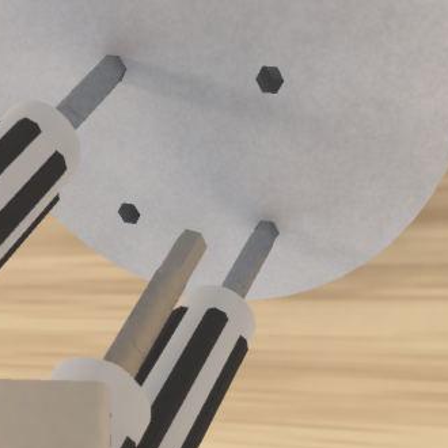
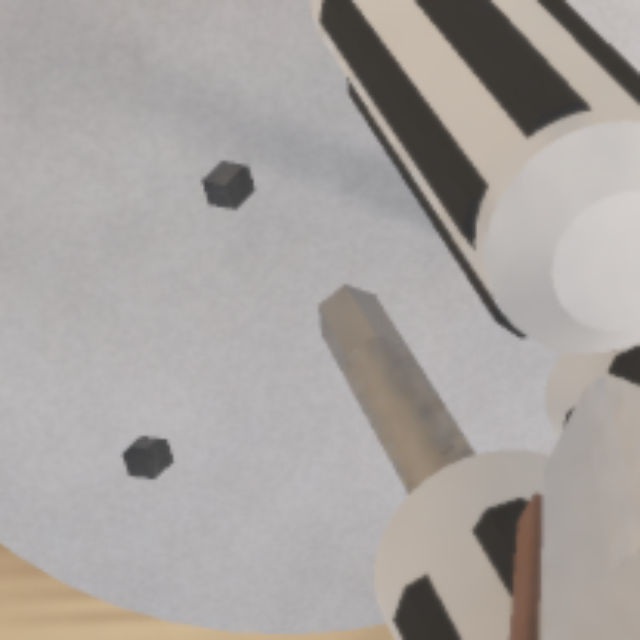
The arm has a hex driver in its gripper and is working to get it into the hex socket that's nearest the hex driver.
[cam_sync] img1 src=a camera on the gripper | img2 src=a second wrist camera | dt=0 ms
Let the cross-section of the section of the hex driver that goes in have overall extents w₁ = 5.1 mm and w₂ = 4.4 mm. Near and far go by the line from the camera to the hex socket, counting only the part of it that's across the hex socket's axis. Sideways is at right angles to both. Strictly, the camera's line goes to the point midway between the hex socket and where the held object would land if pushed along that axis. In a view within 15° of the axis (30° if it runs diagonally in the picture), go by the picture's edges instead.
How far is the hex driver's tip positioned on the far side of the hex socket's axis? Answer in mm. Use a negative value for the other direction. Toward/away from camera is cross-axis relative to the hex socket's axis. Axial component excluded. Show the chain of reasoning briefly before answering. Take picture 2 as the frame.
Picture 2: tip at (347, 312), hex socket at (228, 185)
Picture 1: tip at (192, 241), hex socket at (269, 79)
Let g be the gap along the axis, d the offset away from picture 2's camera, and s the offset to the right in picture 2
s ≈ 4.3 mm
In picture 2 it looks 12.5 mm out along the axis: 0.42 g + 0.91 d - 0.02 s = 12.5
In picture 1 it looks 24.8 mm out along the axis: 0.46 g - 0.25 d + 0.85 s = 24.8
Solving: g = 42.8 mm, d = -5.9 mm
Final answer: -5.9
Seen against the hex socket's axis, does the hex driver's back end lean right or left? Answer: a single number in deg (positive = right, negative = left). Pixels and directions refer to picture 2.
2
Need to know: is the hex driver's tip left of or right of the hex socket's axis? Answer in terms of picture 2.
right
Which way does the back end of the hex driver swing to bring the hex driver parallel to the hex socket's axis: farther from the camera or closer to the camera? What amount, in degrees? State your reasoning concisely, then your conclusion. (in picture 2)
If it were straight, the hex driver would be seen about 30° from end-on
It's seen about 27° from end-on
Its back end leans 30 - 27 = 3° closer to the camera, so its tip points farther from the camera
Final answer: farther, 3°
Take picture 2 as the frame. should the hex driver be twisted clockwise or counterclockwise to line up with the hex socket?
counterclockwise
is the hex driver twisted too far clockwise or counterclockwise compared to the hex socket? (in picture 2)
clockwise
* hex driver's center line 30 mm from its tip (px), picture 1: (120, 365)
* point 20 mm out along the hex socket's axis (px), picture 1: (234, 130)
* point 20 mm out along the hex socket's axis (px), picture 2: (269, 274)
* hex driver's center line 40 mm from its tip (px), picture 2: (506, 583)
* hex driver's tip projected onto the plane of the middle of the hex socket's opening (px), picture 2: (245, 113)
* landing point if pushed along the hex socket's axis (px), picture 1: (271, 120)
